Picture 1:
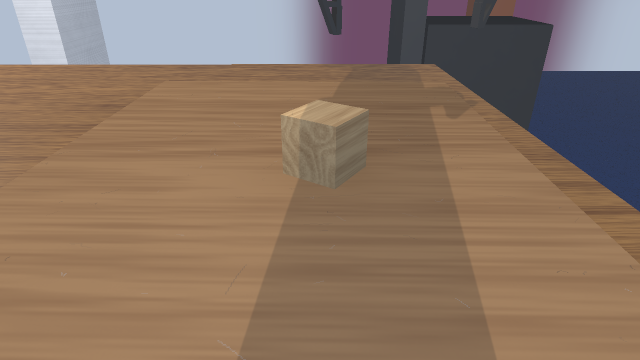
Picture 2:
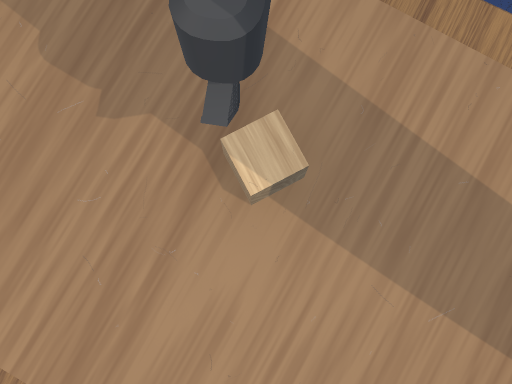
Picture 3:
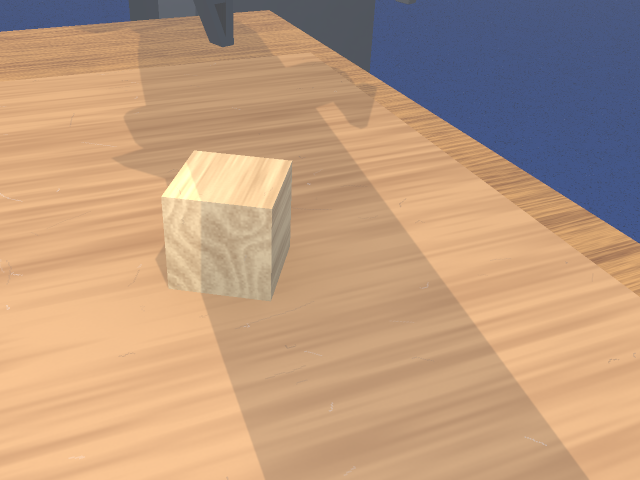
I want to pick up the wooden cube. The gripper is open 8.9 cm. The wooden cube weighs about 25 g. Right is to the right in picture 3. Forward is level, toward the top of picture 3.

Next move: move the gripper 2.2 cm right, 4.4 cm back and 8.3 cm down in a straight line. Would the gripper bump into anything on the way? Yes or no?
Yes
